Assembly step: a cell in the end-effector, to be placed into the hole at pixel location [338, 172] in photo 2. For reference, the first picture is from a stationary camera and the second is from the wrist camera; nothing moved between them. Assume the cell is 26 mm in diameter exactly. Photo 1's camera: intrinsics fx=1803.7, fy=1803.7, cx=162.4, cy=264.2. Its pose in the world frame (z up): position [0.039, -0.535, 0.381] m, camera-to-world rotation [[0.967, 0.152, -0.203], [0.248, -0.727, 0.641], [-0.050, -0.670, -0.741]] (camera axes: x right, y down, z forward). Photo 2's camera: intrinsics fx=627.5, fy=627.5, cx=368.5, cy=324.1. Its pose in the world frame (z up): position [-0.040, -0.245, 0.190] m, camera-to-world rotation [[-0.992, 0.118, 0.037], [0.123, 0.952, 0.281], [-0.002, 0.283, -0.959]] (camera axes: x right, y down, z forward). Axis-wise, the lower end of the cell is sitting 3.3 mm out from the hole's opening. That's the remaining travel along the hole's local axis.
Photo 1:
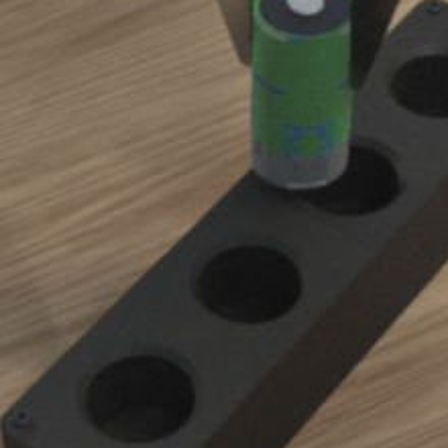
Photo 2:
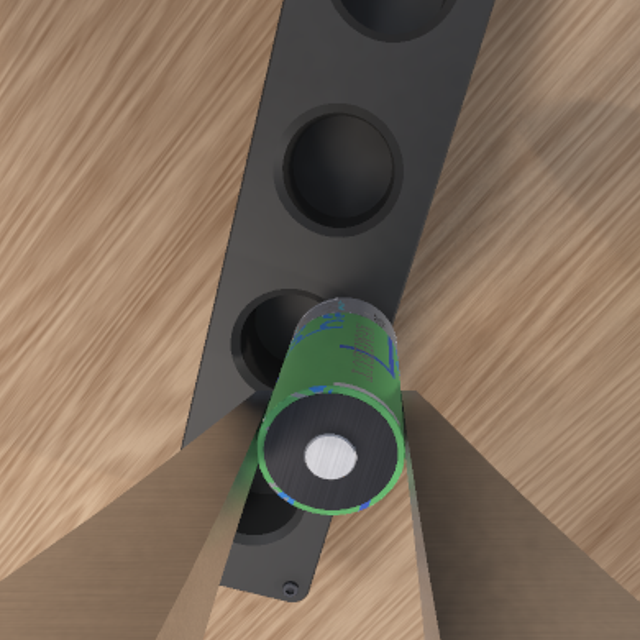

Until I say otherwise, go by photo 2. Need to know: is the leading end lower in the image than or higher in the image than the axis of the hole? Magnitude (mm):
42.1 mm lower

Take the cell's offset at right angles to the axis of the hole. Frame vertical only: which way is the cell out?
Toward the bottom

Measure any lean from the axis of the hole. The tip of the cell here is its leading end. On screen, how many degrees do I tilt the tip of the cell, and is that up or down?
3.4°, down

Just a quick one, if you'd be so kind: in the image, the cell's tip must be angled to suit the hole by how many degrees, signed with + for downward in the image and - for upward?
+3.4°

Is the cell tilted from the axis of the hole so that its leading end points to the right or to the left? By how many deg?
0.6° right
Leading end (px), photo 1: (298, 157)
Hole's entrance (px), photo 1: (249, 278)
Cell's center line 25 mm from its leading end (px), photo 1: (301, 84)
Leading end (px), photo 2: (344, 346)
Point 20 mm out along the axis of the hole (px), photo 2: (333, 177)
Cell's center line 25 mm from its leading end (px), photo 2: (339, 390)
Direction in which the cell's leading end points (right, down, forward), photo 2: [0.01, -0.34, 0.94]
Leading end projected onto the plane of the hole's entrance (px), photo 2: (345, 342)
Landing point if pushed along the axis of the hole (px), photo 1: (298, 166)

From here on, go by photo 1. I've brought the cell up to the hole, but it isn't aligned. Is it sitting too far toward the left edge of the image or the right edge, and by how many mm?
The right edge, 12.8 mm

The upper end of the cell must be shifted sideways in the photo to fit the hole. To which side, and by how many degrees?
Left, 1.7°

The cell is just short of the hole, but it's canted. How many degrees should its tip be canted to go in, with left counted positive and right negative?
-1.7°
